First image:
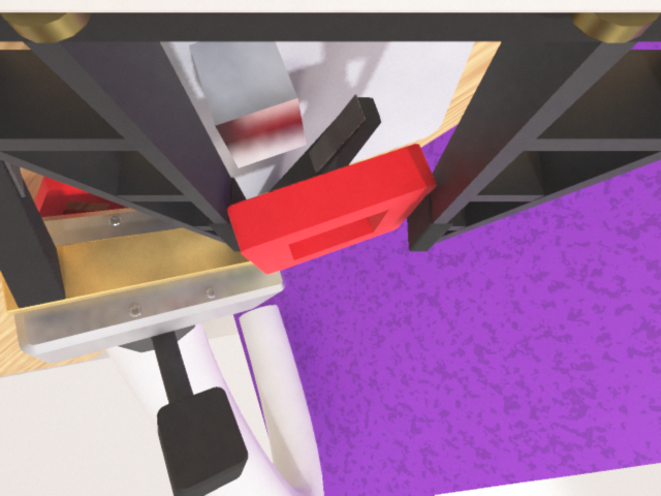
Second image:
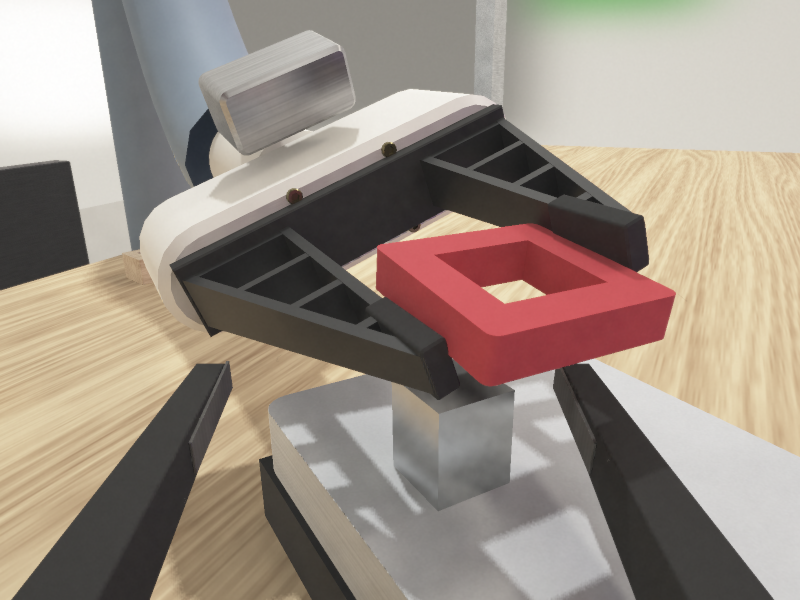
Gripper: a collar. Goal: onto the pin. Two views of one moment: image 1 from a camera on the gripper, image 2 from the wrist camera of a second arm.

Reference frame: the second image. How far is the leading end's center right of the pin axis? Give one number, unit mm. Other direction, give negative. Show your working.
Leading end at x=511, y=311, pin at x=451, y=383
Gap along the axis ≈ 19.1 mm
Pushed straight on, it lands at x=507, y=390
Its miss has a component of 56.0 px right
Scale that way ≈ 4.41 px/mm
Offset = 56.0 / 4.41 = 12.7 mm
Answer: 12.7

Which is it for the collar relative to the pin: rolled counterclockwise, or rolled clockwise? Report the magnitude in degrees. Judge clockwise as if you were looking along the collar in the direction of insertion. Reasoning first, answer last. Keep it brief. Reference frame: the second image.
Across its leading end, its midline runs from x=420, y=331 to x=589, y=294
Matched to the pin, that would run from x=422, y=332 to x=587, y=293
So it's rolled about 2° clockwise
Answer: clockwise, 2 degrees

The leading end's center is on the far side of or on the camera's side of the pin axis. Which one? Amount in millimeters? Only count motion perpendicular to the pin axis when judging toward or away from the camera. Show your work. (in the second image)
The second image: leading end at x=511, y=311, pin at x=451, y=383
The first image: leading end at x=323, y=203, pin at x=265, y=136
Let g be the gap along the axis, d the offset away from the second image's camera, and s the offset to the right in the second image
s ≈ 12.7 mm
In the second image it looks 15.7 mm out along the axis: 0.89 g + 0.46 d - 0.02 s = 15.7
In the first image it looks 21.2 mm out along the axis: 0.83 g - 0.45 d + 0.34 s = 21.2
Solving: g = 19.1 mm, d = -2.3 mm
Answer: camera's side, 2.3 mm

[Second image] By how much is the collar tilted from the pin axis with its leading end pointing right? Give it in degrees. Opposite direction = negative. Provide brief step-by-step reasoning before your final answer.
Leading end at x=511, y=311
10 mm back along its center line: x=517, y=268
If it were straight, that would be at x=513, y=267
The difference has a component of 3.7 px right
At about 4.86 px/mm, that's 3.7 / 4.86 = 0.8 mm
Its back end leans asin(0.8 / 10) = 5° that way, so its leading end points left
Answer: -5

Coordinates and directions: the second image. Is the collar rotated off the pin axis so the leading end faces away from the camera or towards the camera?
away
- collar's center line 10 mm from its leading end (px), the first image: x=336, y=237
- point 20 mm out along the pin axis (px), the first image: x=289, y=202
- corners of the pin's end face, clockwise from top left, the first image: x=214, y=125, x=298, y=98, x=306, y=144, x=238, y=168
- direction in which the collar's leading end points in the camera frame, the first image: [-0.34, -0.93, 0.15]
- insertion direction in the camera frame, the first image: [-0.34, -0.90, 0.28]
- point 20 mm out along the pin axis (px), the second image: x=452, y=302
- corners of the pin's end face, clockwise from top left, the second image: x=391, y=376, x=462, y=357, x=514, y=390, x=438, y=413
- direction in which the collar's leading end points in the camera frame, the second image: [-0.04, 0.90, 0.44]
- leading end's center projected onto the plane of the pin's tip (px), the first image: x=301, y=145
